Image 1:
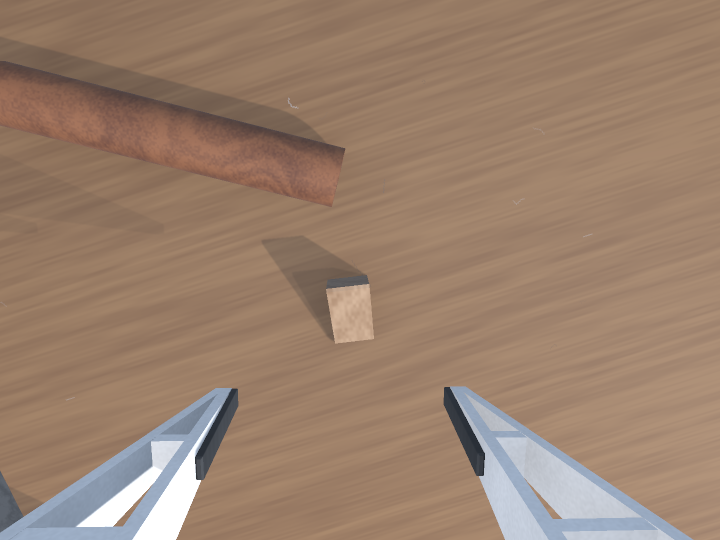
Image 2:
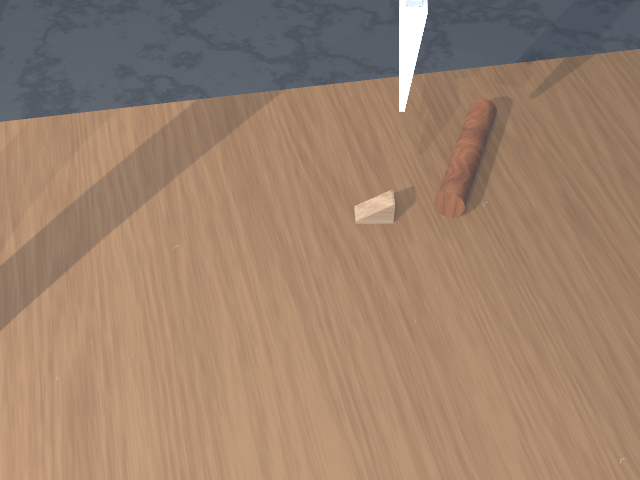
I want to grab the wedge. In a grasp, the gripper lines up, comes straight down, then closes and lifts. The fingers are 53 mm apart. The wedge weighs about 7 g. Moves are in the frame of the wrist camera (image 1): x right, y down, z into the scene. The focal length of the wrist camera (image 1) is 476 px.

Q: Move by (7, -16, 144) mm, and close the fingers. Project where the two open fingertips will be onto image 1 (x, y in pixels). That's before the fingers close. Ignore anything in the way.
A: (316, 299) and (410, 299)

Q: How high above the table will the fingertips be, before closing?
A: 3 mm

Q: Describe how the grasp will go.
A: It's held firmly, and lifts cleanly.

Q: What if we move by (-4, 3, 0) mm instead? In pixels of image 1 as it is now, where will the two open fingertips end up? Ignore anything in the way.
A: (222, 409) and (428, 407)

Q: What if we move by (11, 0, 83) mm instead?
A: (313, 344) and (435, 344)
